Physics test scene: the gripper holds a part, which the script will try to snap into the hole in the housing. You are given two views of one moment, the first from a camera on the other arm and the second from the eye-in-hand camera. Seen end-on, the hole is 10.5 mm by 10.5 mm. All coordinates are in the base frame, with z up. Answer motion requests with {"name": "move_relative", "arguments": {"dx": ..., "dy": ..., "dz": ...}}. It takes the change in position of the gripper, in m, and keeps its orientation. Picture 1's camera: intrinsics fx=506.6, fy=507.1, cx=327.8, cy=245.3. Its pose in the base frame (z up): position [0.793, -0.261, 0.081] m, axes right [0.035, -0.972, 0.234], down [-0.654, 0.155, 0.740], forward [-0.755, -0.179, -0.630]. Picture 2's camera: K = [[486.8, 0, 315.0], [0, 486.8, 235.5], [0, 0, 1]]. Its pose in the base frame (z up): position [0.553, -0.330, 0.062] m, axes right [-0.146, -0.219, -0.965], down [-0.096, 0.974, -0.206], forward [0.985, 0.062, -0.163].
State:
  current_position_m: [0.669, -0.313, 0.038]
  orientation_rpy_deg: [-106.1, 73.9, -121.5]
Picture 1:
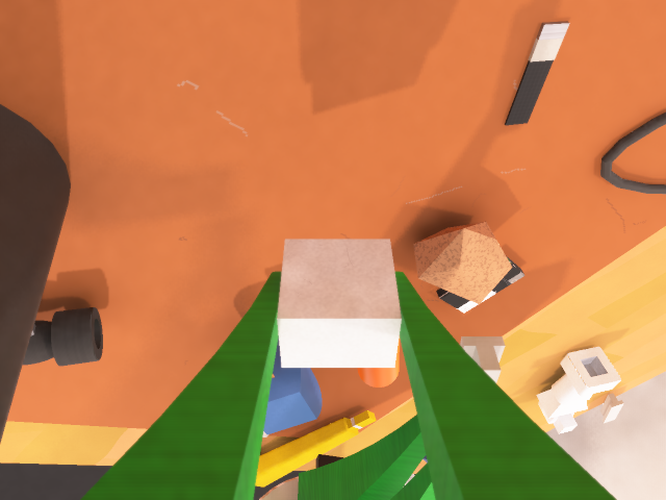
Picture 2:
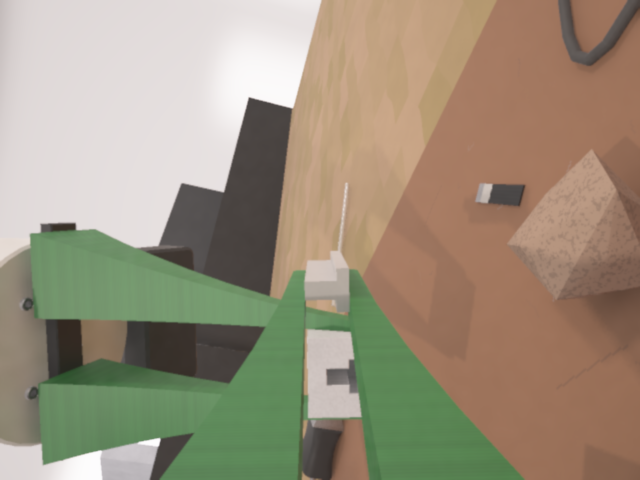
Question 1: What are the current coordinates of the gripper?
[0.669, -0.313, 0.038]
